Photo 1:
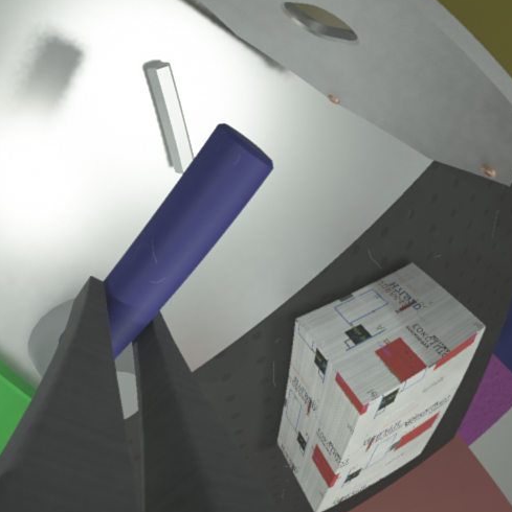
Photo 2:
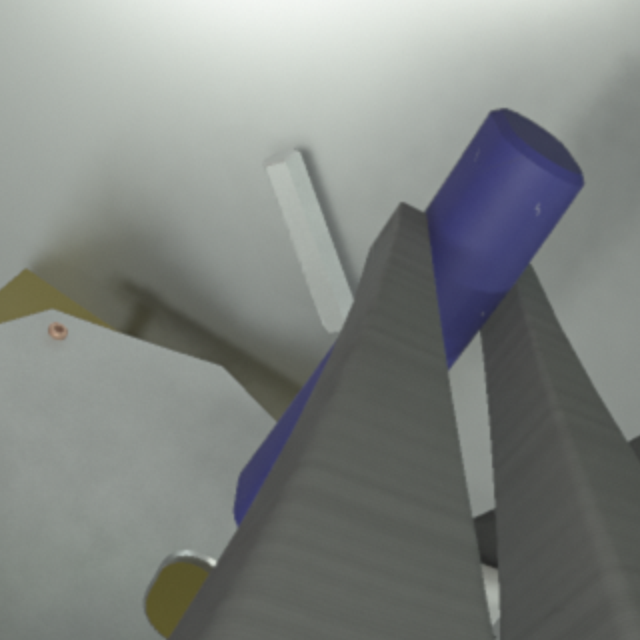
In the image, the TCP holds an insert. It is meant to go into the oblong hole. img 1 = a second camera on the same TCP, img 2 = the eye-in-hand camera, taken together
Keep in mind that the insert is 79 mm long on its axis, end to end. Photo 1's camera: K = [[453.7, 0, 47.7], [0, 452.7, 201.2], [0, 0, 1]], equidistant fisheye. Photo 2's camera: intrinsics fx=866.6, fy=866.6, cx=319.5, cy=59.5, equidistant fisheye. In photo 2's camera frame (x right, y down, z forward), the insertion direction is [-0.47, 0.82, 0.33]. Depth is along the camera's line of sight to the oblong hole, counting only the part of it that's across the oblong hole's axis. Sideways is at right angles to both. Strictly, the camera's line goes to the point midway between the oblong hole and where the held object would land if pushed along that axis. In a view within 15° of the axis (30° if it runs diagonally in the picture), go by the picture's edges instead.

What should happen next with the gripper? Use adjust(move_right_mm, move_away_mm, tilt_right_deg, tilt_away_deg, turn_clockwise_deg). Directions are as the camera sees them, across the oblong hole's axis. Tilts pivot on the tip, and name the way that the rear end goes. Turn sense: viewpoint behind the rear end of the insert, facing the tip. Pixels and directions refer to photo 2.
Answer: adjust(-0.9, 0.0, 1, -6, 11)
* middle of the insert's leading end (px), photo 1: [248, 141]
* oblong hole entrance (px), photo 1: [318, 23]
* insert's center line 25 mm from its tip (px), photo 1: [187, 223]
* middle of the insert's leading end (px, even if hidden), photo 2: [268, 512]
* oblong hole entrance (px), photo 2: [189, 597]
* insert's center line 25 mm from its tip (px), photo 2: [343, 417]
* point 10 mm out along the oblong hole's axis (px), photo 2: [209, 574]
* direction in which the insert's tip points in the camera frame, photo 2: [-0.49, 0.84, 0.23]
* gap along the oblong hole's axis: 3.35 cm
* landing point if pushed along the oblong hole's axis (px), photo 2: [193, 599]
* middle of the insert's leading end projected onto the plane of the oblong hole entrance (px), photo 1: [316, 21]

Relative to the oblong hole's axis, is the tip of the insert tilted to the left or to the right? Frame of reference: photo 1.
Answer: right

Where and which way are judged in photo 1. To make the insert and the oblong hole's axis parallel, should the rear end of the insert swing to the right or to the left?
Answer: right

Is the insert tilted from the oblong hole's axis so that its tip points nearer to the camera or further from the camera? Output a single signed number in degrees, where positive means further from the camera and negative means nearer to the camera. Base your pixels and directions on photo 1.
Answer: -4.4
